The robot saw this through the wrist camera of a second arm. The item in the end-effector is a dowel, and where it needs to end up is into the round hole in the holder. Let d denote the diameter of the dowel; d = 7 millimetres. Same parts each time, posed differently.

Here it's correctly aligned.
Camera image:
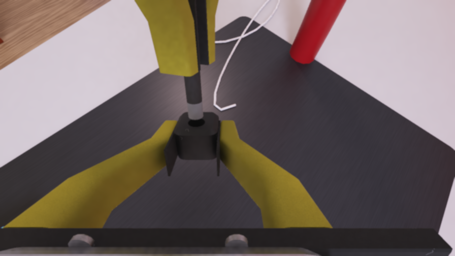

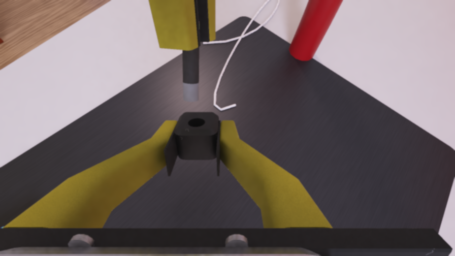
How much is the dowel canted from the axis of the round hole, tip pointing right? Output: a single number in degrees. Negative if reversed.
-5
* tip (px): (191, 99)
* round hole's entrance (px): (196, 122)
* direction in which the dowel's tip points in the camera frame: [-0.07, 0.91, 0.40]

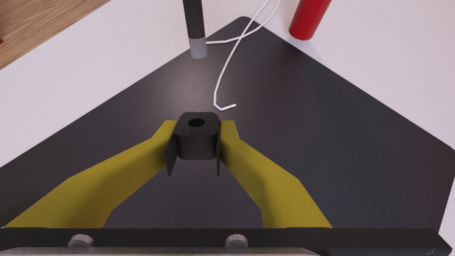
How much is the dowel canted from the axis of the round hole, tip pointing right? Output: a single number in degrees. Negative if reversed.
+4
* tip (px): (199, 55)
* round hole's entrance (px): (196, 122)
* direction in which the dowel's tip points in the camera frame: [0.04, 0.77, 0.64]

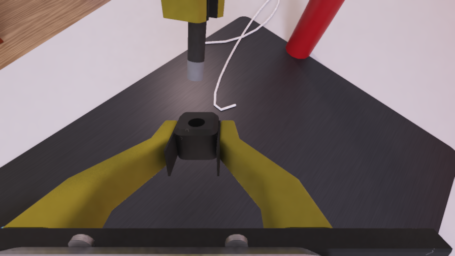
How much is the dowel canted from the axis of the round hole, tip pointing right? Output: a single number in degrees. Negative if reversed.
-7
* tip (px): (195, 78)
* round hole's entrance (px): (196, 122)
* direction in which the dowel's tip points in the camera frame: [-0.12, 0.83, 0.55]

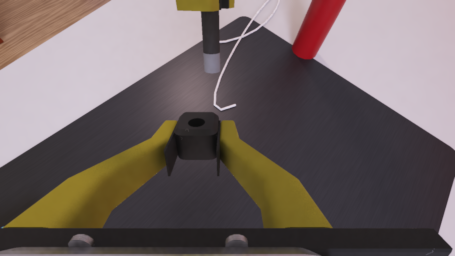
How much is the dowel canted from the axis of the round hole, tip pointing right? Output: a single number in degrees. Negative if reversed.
0
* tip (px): (212, 70)
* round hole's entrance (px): (196, 122)
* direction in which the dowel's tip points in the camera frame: [0.00, 0.84, 0.54]
